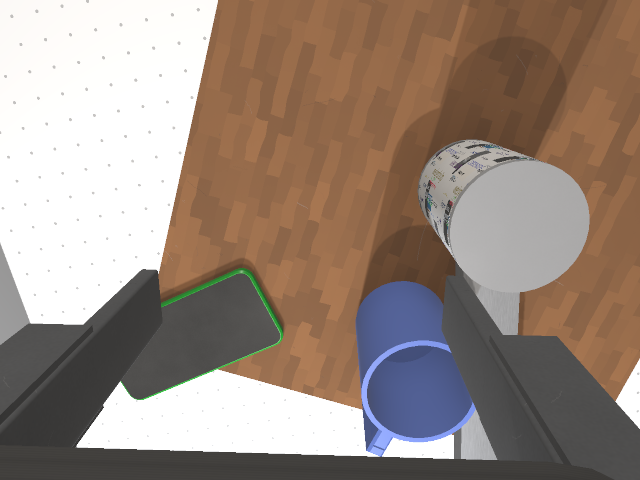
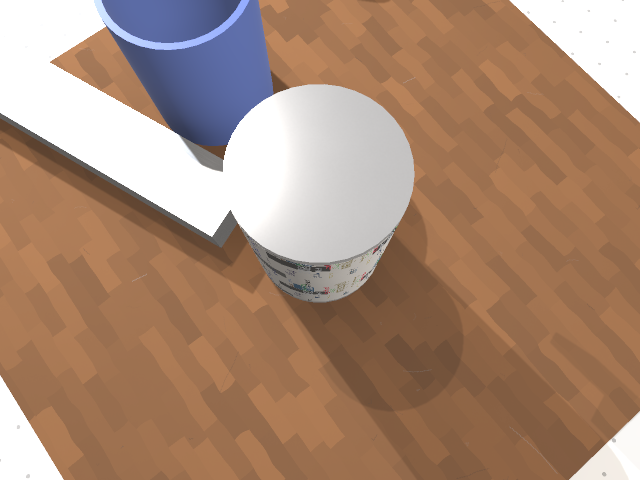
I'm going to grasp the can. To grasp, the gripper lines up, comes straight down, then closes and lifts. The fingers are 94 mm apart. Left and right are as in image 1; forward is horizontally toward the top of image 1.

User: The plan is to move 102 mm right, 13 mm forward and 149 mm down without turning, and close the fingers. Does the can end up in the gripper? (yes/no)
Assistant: yes
